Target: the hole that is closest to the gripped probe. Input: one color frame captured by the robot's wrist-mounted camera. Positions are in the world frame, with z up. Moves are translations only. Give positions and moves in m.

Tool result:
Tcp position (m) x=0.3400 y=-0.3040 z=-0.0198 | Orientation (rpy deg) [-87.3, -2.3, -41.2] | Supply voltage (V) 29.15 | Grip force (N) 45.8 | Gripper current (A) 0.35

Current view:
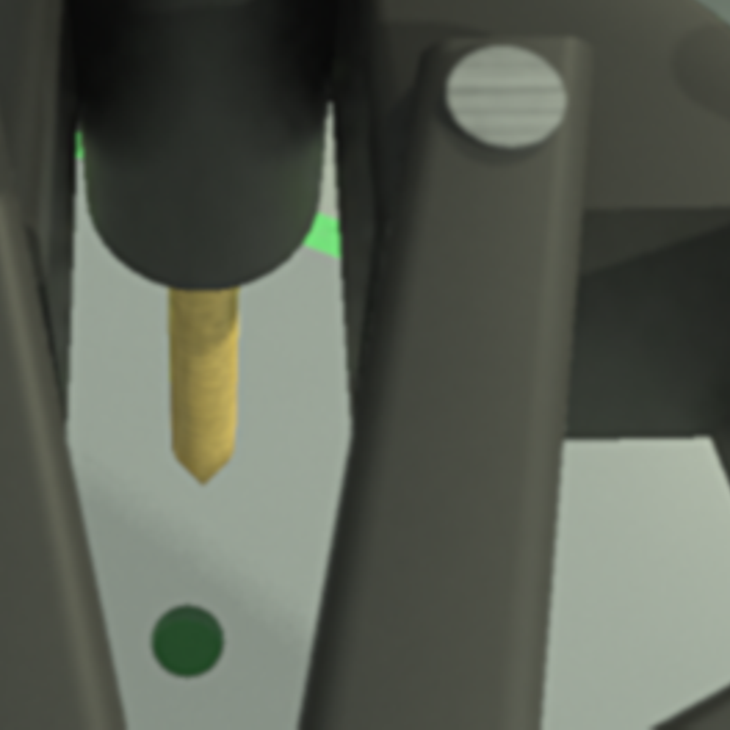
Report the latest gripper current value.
0.35 A
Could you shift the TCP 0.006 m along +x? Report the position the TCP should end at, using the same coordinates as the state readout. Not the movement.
x=0.3460 y=-0.3040 z=-0.0198
